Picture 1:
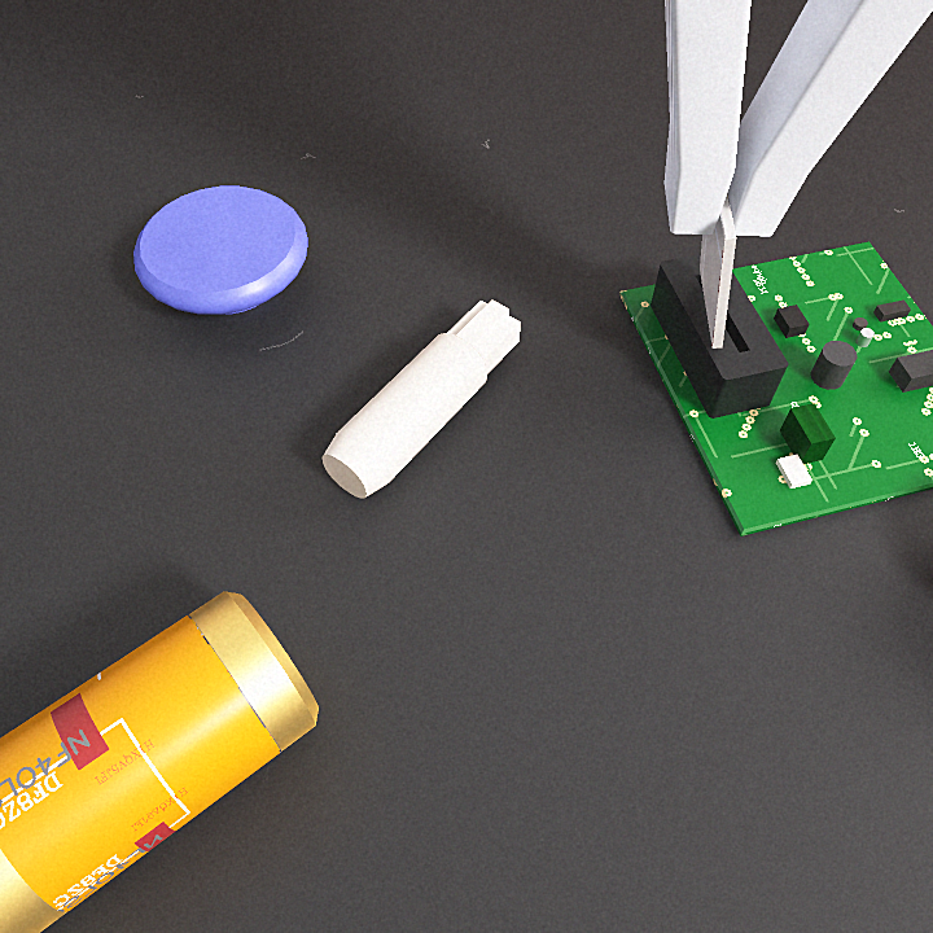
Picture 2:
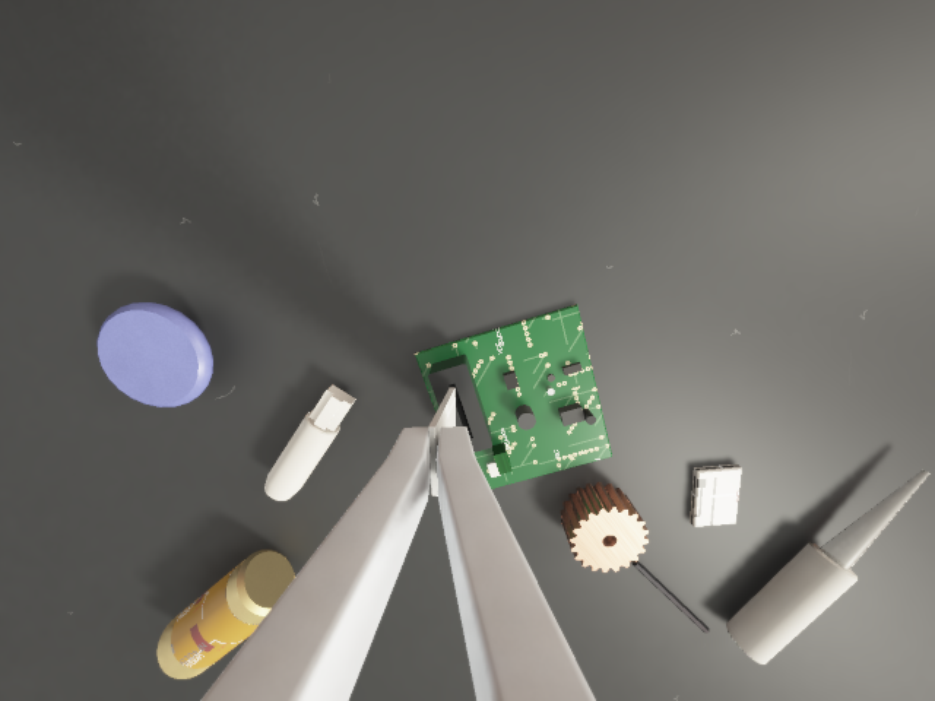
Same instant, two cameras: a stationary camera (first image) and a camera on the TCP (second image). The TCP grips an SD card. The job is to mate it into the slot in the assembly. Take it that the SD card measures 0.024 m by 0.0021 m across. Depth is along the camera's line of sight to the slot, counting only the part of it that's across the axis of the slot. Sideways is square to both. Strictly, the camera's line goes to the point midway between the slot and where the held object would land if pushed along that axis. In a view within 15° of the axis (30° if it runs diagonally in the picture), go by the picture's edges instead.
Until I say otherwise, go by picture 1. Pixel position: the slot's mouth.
[721, 311]
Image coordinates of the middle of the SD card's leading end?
[710, 307]
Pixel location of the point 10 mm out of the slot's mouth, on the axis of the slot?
[732, 279]
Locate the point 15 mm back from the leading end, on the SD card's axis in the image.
[715, 258]
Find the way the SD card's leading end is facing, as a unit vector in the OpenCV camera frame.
[0.16, 0.54, 0.83]
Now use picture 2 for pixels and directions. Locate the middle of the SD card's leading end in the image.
[453, 416]
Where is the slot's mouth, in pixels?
[461, 412]
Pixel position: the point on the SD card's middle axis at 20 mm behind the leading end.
[442, 442]
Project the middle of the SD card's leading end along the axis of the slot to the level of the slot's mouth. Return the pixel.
[453, 413]
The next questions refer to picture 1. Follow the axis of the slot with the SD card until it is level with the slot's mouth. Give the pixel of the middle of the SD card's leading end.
[708, 313]
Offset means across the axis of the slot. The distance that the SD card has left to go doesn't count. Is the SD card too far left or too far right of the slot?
left
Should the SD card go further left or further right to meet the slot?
right
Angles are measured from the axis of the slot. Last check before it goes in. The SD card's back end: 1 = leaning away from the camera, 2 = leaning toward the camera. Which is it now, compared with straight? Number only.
2
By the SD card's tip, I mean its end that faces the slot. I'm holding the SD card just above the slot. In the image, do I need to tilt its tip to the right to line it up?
No
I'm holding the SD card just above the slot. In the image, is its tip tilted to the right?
Yes
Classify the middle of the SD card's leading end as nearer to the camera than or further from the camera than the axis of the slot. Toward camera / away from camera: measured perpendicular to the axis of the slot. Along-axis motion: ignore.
Nearer
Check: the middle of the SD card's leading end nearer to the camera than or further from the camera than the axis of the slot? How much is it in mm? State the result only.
1.8 mm nearer
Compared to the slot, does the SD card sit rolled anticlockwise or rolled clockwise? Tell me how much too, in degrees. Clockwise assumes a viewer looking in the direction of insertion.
17 deg clockwise
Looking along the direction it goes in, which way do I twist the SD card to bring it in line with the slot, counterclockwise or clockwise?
Twist it 17° counterclockwise.
